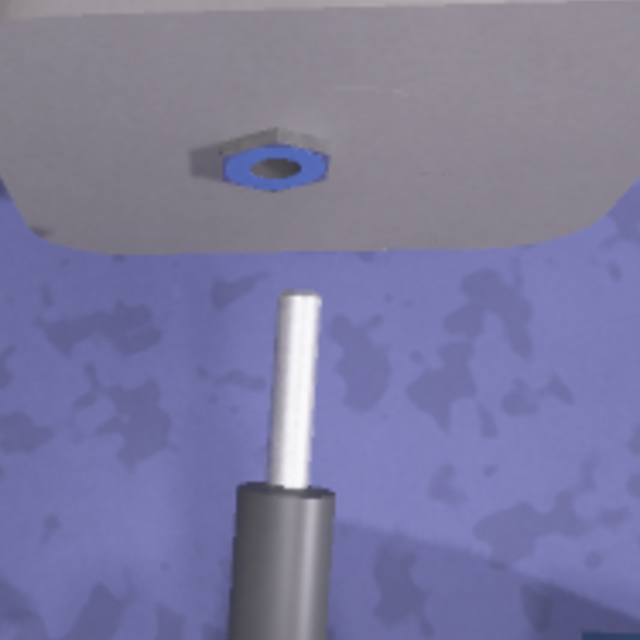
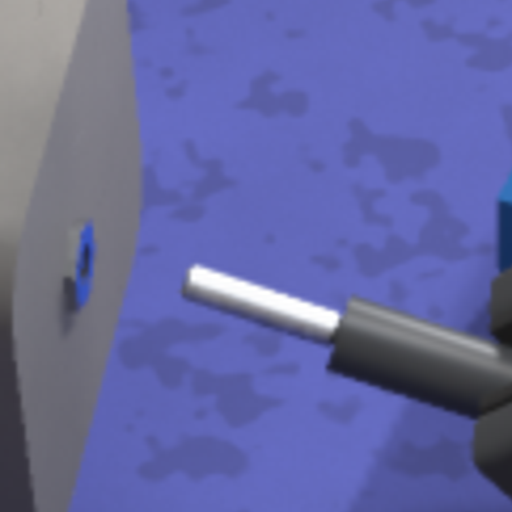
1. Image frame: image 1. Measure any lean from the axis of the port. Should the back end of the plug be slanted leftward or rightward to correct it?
It should be slanted rightward.
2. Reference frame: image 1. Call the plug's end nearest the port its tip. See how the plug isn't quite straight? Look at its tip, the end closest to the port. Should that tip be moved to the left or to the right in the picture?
Left
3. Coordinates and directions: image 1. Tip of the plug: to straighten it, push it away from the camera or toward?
Away
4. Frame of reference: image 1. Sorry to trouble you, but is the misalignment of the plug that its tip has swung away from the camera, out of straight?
No
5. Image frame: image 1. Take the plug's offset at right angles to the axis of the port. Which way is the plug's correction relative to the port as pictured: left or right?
Left
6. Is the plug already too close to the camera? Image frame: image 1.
No
